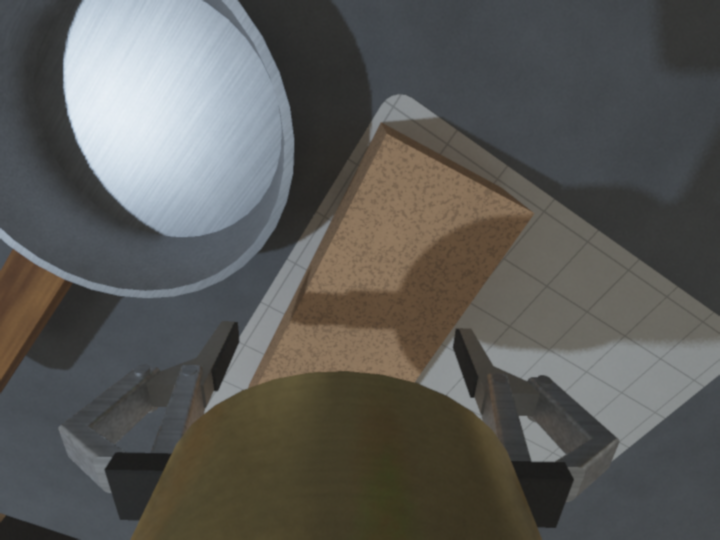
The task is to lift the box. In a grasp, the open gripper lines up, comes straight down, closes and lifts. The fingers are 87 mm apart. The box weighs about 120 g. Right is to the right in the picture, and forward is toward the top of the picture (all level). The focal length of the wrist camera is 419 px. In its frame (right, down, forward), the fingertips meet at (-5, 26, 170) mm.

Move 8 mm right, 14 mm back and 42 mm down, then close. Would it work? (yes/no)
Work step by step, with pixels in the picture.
Open fingertips: (278, 309) and (448, 314)
Their height above the table: 18 mm
Way in: clear.
The fingers overlap it by 24 mm from their tips.
Width at the pads: 77 mm
Once gripped, the pads press on it about 25° from head-on.
Weight: about 120 g
Center of mass: (362, 316), 1 mm horizontally from the middle of where it's gripped
The pads can hold that.
Answer: yes

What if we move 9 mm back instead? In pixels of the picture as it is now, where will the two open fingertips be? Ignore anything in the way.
(241, 350) and (451, 355)

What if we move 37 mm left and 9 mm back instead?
(151, 350) and (363, 356)

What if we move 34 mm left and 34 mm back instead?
(169, 397) and (368, 402)
